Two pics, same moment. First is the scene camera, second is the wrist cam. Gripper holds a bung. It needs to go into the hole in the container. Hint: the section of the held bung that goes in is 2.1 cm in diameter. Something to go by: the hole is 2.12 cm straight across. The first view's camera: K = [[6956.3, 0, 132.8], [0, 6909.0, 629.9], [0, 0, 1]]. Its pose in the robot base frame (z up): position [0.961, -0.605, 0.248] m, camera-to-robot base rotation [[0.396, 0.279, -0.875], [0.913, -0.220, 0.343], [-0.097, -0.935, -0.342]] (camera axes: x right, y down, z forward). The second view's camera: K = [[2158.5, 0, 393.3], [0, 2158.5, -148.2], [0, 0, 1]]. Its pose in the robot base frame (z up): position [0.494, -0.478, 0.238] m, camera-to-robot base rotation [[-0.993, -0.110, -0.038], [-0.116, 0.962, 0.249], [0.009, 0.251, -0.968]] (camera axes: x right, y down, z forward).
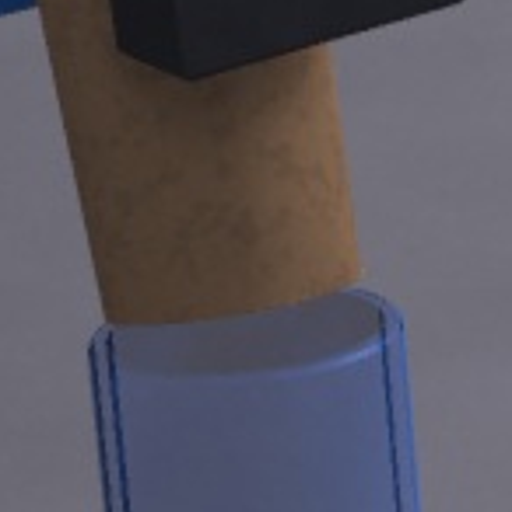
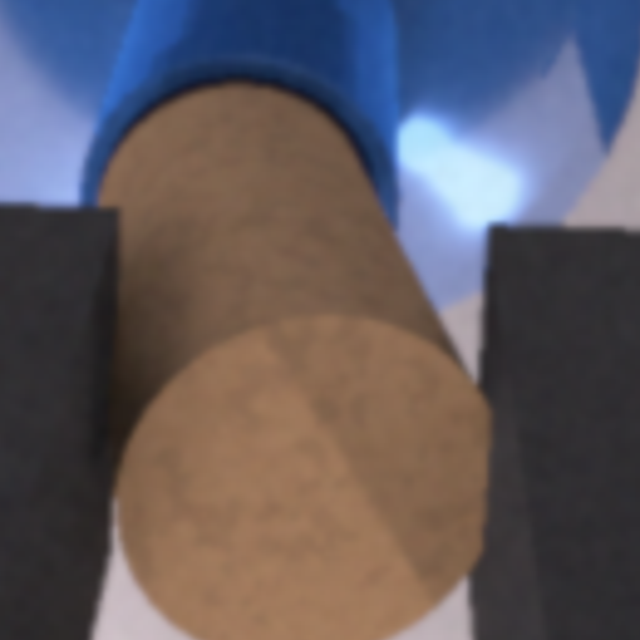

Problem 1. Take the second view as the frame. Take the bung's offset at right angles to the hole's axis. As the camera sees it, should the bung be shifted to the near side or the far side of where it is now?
the far side

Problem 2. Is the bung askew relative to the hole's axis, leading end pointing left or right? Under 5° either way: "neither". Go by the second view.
left

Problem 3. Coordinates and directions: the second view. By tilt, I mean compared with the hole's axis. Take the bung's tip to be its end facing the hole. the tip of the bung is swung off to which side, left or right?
left

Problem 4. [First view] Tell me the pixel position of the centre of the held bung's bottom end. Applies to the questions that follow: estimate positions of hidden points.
[233, 297]

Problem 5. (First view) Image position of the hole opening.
[244, 329]

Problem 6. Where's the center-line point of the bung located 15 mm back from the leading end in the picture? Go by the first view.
[199, 104]

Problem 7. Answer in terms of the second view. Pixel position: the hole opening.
[239, 207]

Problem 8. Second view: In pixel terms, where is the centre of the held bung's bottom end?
[232, 212]

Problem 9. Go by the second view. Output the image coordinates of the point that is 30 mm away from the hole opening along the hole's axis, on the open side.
[209, 408]

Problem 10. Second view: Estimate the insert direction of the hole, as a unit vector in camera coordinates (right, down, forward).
[-0.01, -0.25, 0.97]

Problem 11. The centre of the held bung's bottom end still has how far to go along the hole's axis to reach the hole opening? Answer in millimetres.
2.8 mm

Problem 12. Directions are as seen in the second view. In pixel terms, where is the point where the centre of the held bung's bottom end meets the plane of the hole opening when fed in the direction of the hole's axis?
[234, 196]

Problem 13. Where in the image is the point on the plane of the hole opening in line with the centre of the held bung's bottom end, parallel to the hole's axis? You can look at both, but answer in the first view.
[237, 333]

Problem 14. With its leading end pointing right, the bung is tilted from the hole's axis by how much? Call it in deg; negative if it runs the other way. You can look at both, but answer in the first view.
+4
